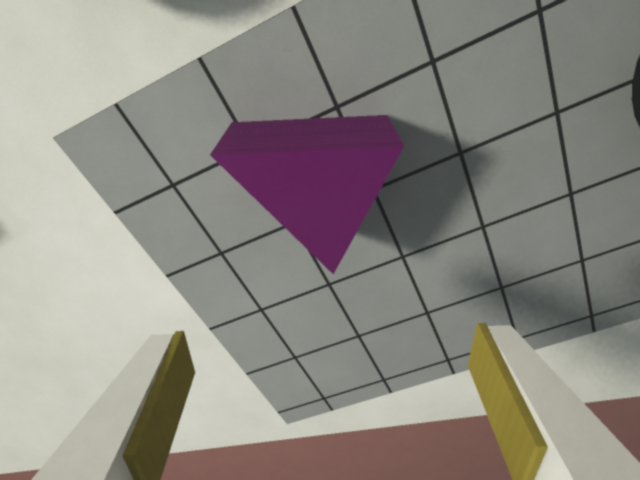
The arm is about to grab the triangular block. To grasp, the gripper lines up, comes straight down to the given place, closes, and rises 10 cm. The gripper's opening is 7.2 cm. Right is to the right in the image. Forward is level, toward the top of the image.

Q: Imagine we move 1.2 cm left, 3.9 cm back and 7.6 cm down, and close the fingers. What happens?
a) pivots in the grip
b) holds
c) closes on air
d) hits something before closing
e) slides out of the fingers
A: c
